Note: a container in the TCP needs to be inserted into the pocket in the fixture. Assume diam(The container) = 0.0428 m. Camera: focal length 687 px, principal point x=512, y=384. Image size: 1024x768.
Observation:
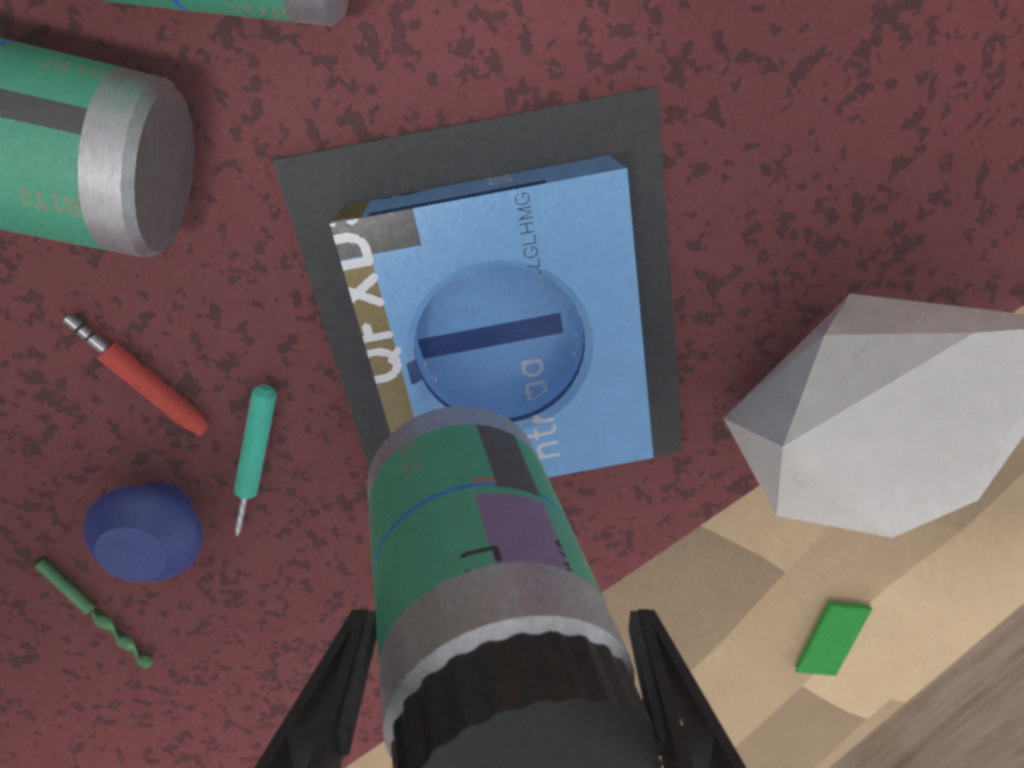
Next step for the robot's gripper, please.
Tilt the container's rear end 8 degrees left and 2 degrees towards the camera, pivoting on its leading end. Move the container 15 mm right and 21 mm towards the camera. Then slide it straight in.
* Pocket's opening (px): x=500, y=351
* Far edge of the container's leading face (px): x=458, y=535
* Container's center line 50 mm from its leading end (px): x=492, y=627
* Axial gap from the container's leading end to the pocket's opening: 29 mm
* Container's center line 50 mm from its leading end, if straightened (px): x=453, y=625
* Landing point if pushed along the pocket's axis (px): x=453, y=419
